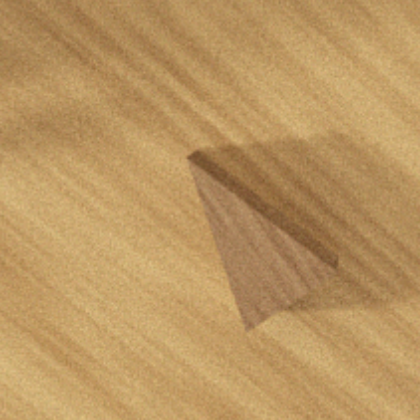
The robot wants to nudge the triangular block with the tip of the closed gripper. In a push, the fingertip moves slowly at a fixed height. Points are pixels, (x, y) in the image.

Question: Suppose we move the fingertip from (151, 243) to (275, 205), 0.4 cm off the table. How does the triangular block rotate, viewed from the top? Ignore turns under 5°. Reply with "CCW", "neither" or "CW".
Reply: CW
